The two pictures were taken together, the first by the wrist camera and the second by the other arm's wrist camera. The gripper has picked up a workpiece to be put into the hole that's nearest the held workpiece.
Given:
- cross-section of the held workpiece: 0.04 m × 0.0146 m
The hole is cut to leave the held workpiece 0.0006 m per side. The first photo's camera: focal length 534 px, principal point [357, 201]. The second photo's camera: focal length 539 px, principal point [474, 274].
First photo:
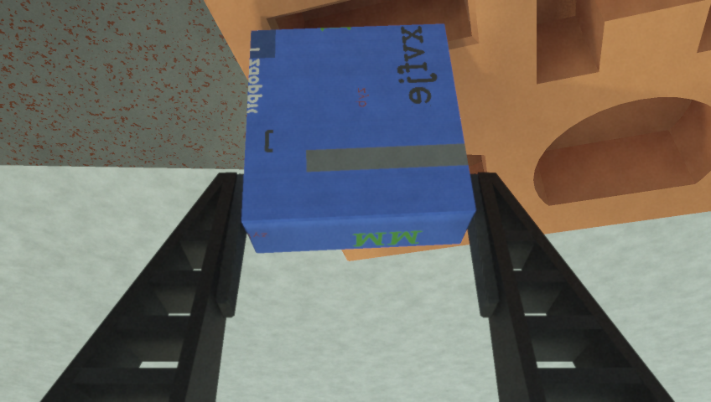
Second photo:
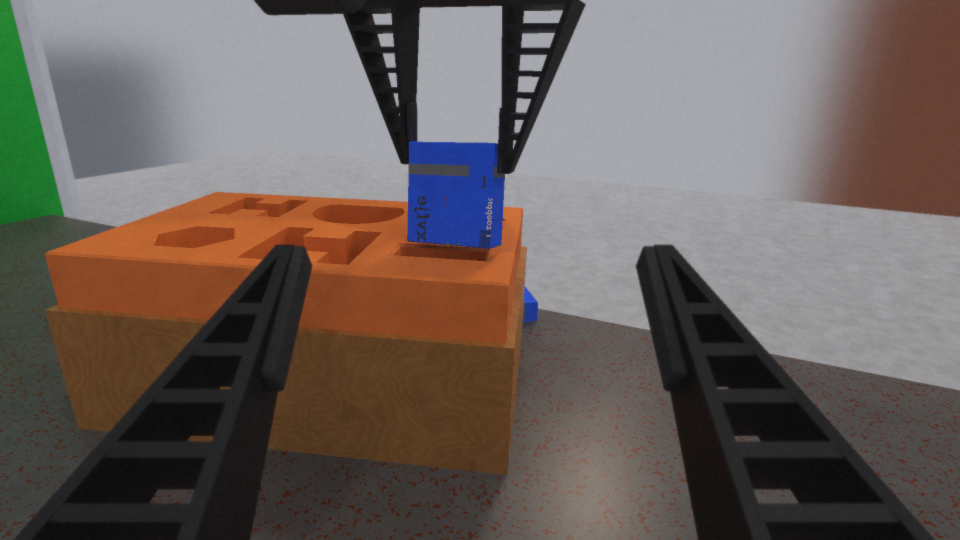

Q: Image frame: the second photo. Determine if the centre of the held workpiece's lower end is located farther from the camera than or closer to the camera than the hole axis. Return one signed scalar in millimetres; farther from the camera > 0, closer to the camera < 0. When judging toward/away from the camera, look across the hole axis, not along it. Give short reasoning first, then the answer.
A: The second photo: leading end at [454, 243], hole at [440, 251]
The first photo: leading end at [348, 50], hole at [374, 31]
Let g be the gap along the axis, d the offset away from the second photo's camera, and s the offset to the right in the second photo
s ≈ 6.2 mm
In the second photo it looks 3.7 mm out along the axis: 0.95 g + 0.31 d = 3.7
In the first photo it looks 3.8 mm out along the axis: 0.58 g + 0.76 d + 0.3 s = 3.8
Solving: g = 4.1 mm, d = -0.6 mm
Answer: -0.6
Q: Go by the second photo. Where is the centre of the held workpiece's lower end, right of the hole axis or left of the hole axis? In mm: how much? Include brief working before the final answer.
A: Leading end at [454, 243], hole at [440, 251]
Gap along the axis ≈ 4.1 mm
Pushed straight in, it lands at [454, 252]
Its miss has a component of 13.6 px right
Scale that way ≈ 2.21 px/mm
Offset = 13.6 / 2.21 = 6.2 mm
Answer: Right, 6.2 mm
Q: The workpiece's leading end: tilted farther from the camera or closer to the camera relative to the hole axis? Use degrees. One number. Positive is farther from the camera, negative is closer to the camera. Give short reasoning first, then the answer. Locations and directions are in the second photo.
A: If it were straight, the workpiece would be seen about 73° from end-on
It's seen about 83° from end-on
Its tail end leans 83 - 73 = 10° farther from the camera, so its leading end points closer to the camera
Answer: -10
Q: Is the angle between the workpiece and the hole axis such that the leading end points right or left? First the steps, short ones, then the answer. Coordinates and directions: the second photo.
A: Leading end at [454, 243]
30 mm back along its center line: [456, 175]
If it were straight, that would be at [454, 177]
The difference has a component of 1.9 px right
At about 2.3 px/mm, that's 1.9 / 2.3 = 0.8 mm
Its tail end leans asin(0.8 / 30) = 2° that way, so its leading end points left
Answer: Left
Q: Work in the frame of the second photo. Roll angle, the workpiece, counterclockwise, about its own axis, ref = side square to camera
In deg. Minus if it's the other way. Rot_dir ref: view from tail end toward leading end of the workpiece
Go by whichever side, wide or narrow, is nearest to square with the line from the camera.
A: -24
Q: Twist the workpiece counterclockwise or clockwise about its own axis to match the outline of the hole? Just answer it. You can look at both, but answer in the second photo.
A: Counterclockwise
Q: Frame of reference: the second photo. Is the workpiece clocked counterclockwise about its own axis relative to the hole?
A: No
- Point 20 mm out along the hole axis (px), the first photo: [376, 92]
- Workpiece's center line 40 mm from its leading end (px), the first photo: [358, 214]
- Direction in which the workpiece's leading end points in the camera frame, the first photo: [-0.05, -0.89, 0.45]
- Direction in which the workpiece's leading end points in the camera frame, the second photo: [-0.04, 0.98, 0.17]
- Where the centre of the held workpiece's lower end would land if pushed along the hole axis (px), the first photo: [348, 39]
